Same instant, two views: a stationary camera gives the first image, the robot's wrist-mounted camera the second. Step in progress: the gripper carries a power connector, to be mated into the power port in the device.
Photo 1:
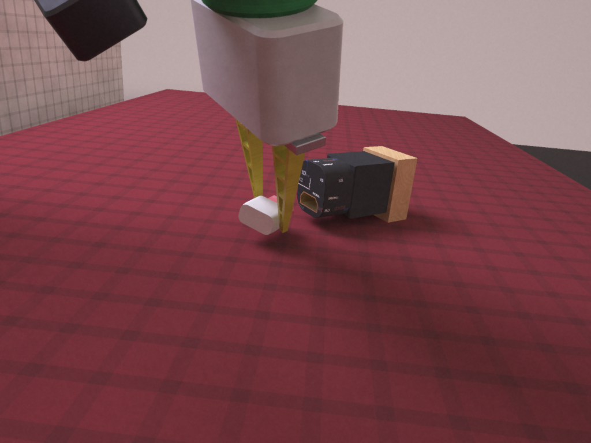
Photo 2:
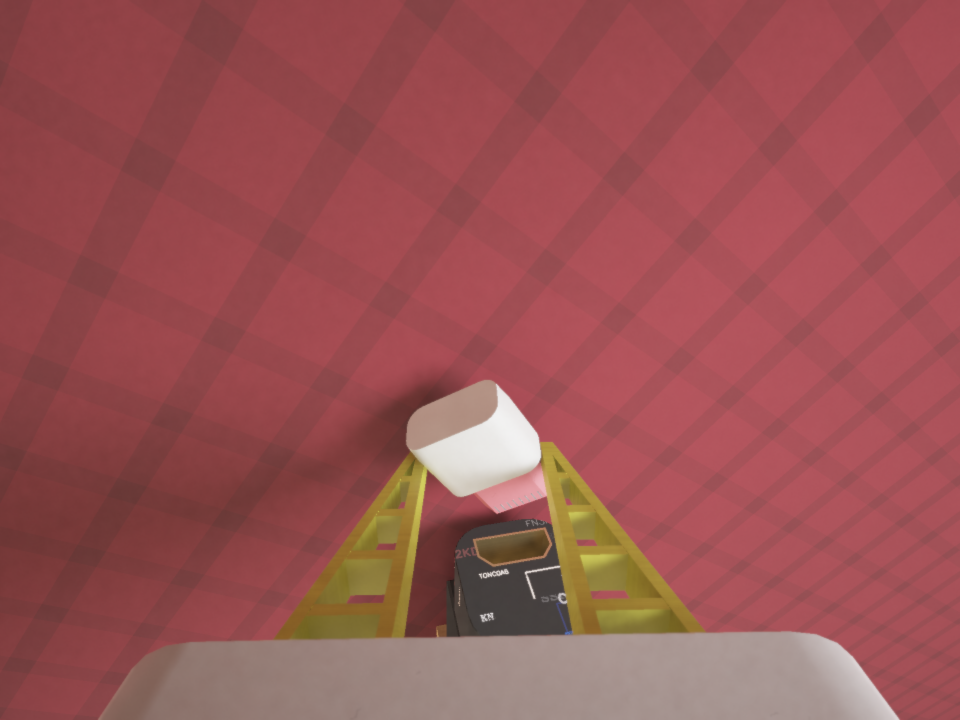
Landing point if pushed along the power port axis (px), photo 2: (514, 547)

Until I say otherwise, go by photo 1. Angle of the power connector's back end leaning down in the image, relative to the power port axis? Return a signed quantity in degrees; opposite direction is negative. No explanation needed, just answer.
11

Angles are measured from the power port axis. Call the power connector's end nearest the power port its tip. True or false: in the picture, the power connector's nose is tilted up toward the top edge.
True
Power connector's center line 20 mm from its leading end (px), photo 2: (488, 456)

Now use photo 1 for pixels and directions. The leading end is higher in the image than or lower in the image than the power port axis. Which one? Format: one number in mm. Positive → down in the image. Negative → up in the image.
0

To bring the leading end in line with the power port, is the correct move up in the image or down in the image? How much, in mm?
0 mm
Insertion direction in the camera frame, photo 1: [0.85, -0.14, 0.51]
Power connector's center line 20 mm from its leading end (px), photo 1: (269, 211)

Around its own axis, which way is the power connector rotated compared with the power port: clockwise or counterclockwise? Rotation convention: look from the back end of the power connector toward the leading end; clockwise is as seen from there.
Clockwise

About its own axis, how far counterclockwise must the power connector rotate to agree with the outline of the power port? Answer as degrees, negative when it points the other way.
13
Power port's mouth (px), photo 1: (308, 201)
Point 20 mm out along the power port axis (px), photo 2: (518, 505)
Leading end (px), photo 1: (281, 204)

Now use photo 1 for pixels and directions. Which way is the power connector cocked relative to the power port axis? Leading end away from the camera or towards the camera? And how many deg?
31 degrees away
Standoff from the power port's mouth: 26 mm
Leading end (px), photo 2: (520, 491)
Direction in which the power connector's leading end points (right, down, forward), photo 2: [0.50, 0.64, 0.59]
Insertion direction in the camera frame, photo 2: [-0.03, 0.83, 0.55]
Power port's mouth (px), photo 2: (514, 547)
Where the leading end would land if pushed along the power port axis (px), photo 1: (308, 201)
